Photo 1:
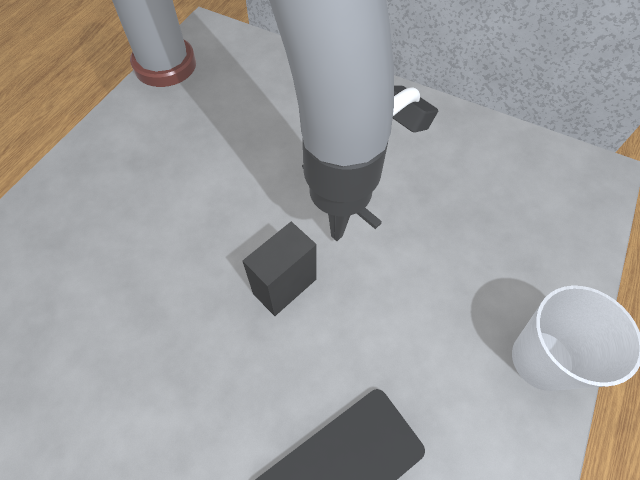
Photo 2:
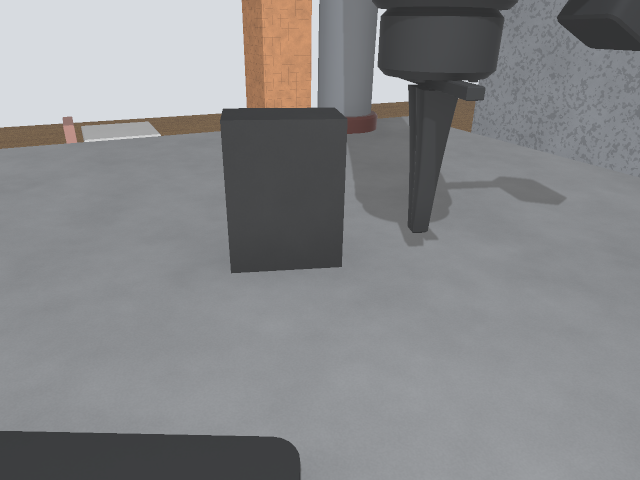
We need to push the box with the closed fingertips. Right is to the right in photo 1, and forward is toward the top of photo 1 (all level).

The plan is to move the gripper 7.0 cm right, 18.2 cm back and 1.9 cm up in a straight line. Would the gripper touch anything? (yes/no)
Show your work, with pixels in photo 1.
Path of the gripper's tip: (336, 236) to (418, 402)
Height above the table: 1.3 cm to 3.1 cm
Nothing is in the way.
Answer: no
